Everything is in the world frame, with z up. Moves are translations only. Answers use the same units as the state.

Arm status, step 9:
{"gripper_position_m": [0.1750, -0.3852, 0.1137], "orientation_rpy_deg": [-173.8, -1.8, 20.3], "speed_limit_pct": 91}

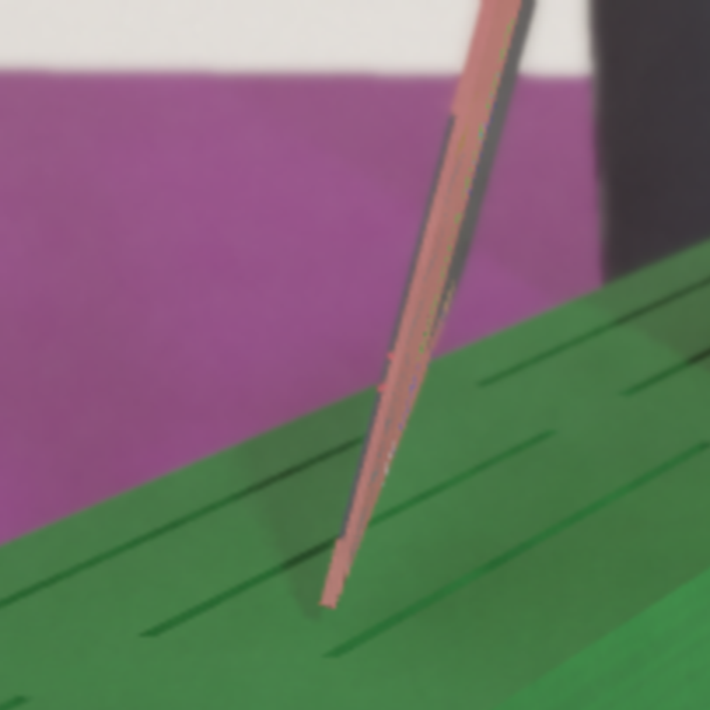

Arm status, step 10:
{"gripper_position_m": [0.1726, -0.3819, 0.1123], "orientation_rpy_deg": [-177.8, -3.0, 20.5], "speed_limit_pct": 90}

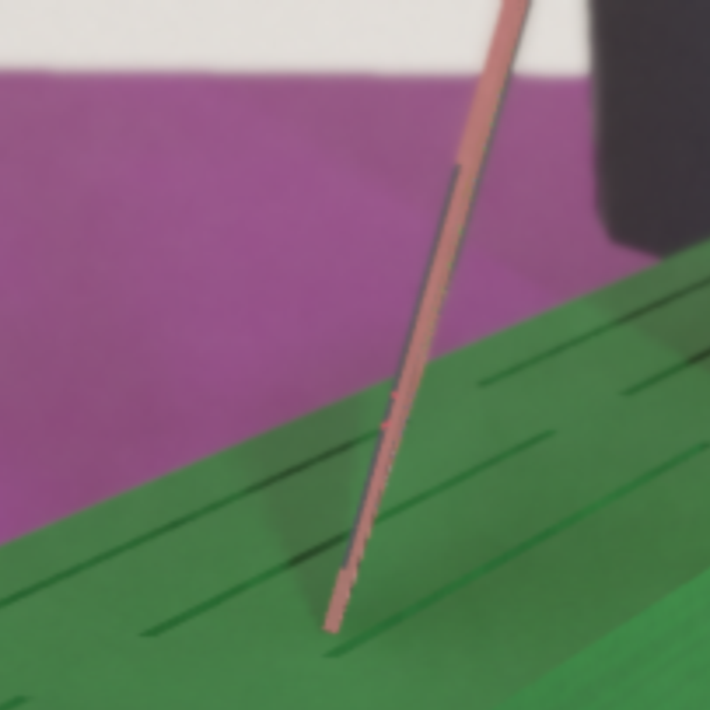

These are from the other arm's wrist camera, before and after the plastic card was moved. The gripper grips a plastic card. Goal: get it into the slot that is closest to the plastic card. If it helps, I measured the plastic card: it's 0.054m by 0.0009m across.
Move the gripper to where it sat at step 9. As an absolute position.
[0.1750, -0.3852, 0.1137]
